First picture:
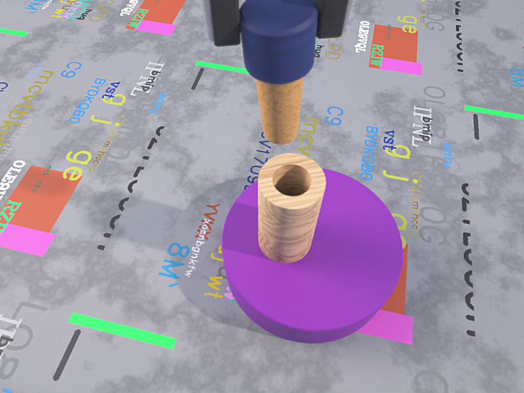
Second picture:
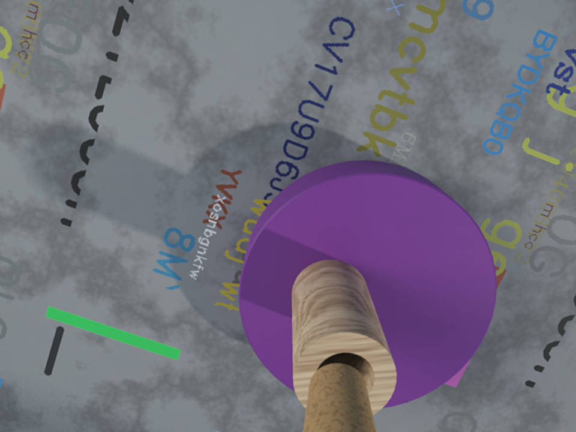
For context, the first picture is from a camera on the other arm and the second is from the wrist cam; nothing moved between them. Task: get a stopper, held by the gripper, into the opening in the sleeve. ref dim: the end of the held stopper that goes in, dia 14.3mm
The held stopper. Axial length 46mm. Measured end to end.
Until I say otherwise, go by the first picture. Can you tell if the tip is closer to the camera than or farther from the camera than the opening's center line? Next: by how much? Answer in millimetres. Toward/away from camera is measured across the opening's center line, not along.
8 mm farther

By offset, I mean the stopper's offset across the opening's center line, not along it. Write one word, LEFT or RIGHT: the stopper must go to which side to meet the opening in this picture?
RIGHT

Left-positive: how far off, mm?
6 mm

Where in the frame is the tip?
x=280, y=131

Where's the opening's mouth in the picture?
x=291, y=179

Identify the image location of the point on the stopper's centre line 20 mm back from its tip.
x=279, y=87

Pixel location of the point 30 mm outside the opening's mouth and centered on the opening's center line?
x=298, y=125

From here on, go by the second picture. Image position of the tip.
x=337, y=388

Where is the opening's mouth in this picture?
x=344, y=379

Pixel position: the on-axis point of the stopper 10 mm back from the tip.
x=338, y=418

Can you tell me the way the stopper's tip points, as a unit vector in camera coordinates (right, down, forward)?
[0.06, -0.27, 0.96]

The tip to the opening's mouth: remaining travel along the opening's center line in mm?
17 mm

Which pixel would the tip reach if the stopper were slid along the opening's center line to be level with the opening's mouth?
x=331, y=346

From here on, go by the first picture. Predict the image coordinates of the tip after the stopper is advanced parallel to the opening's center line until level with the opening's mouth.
x=278, y=161
